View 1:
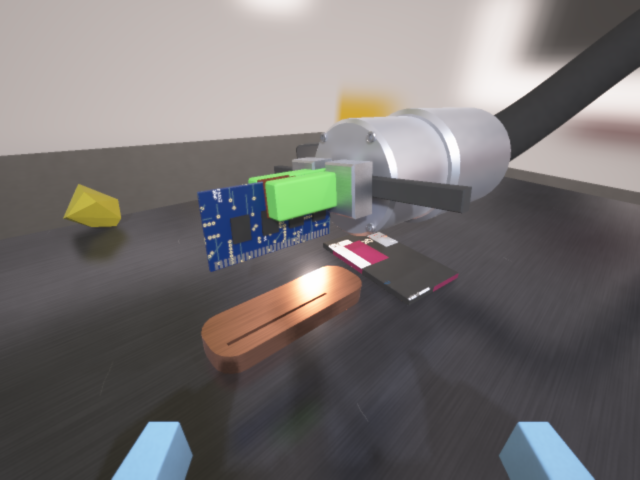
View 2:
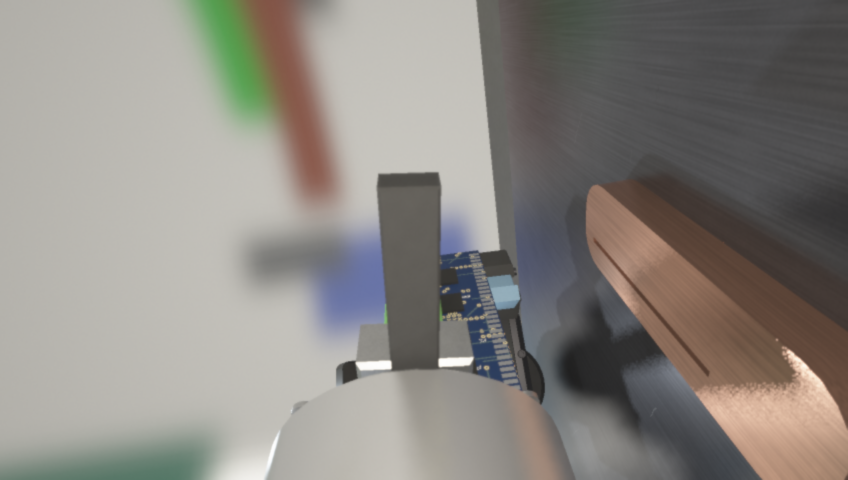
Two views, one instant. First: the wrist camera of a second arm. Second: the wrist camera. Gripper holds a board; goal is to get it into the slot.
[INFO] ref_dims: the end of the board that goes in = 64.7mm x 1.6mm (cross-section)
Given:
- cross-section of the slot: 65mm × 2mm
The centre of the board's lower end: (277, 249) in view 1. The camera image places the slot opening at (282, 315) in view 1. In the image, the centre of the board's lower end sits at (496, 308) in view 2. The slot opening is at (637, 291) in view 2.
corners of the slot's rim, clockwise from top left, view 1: (228, 342), (324, 292), (326, 294), (229, 345)
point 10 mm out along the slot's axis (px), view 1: (282, 301)
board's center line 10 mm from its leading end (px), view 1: (276, 230)
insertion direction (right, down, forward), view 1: [-0.05, 0.89, 0.46]
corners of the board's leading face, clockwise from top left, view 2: (478, 251), (522, 389), (522, 393), (479, 255)
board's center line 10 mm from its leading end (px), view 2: (464, 312)
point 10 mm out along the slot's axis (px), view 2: (604, 296)
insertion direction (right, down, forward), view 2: [0.98, -0.17, -0.04]
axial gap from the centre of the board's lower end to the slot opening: 42.6 mm
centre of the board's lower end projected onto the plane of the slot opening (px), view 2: (632, 285)
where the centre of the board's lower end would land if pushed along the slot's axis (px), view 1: (278, 318)
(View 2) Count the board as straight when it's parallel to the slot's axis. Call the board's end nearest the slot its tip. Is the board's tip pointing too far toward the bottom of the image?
Yes
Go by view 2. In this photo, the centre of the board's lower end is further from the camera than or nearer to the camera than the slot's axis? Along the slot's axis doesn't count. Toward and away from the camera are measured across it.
further
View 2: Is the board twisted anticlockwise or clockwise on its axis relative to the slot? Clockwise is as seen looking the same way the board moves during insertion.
clockwise
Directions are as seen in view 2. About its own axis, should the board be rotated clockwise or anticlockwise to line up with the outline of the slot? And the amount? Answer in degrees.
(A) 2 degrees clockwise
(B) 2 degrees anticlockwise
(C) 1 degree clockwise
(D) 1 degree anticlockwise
B
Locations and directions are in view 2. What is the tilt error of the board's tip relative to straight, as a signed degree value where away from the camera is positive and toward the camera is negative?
+2°
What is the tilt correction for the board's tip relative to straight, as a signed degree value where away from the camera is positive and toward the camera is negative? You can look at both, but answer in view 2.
-2°
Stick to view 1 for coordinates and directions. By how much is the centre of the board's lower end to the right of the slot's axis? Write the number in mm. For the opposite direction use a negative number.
-2.4
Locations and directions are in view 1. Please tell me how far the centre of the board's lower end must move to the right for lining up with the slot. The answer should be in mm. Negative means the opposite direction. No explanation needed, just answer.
2.4
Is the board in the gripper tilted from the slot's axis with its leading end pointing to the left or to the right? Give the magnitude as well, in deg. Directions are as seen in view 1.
1 degree right
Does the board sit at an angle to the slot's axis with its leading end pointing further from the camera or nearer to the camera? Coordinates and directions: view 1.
nearer
